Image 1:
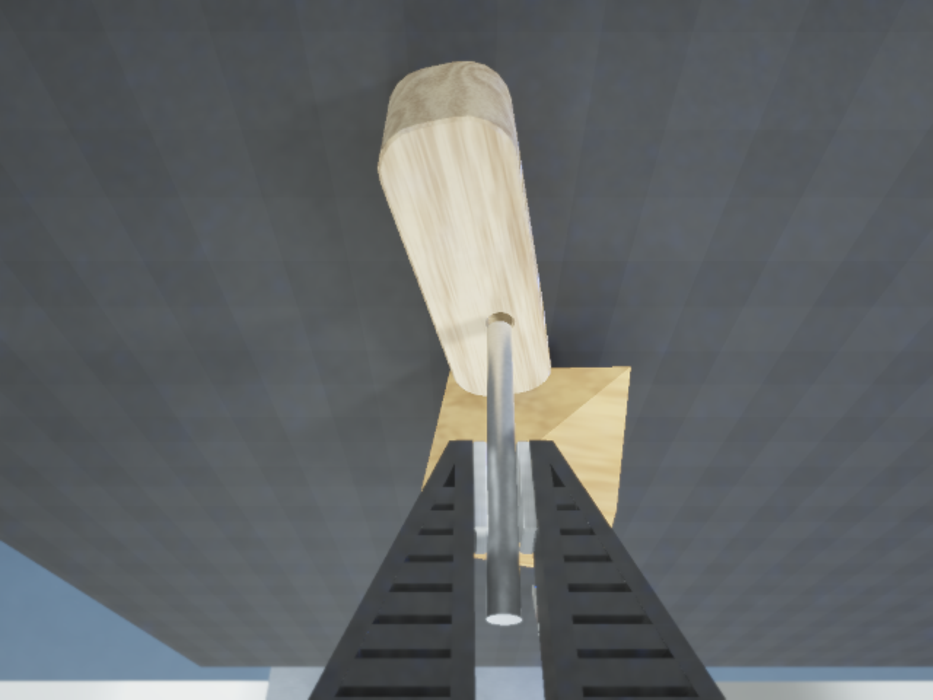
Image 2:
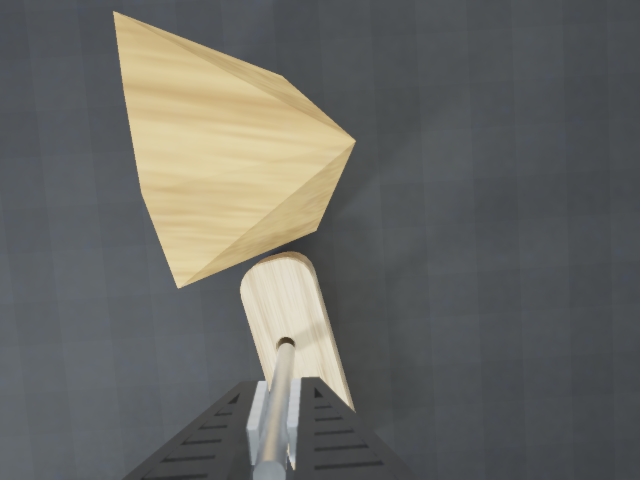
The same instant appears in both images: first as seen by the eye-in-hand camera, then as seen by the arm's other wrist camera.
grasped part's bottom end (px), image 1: (499, 329)
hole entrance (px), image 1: (500, 322)
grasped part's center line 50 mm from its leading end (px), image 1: (502, 546)
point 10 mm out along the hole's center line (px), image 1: (501, 355)
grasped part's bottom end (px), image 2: (286, 351)
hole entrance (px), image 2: (286, 346)
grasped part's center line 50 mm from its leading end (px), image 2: (274, 437)
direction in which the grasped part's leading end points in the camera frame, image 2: [-0.04, -0.06, 1.00]
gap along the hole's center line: 3.0 mm
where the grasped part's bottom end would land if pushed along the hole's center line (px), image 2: (287, 348)
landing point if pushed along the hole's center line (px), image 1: (498, 320)

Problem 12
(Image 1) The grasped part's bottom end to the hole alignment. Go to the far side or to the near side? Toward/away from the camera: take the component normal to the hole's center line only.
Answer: far side

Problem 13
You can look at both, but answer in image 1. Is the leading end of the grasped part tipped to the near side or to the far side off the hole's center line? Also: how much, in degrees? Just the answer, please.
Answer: 0°
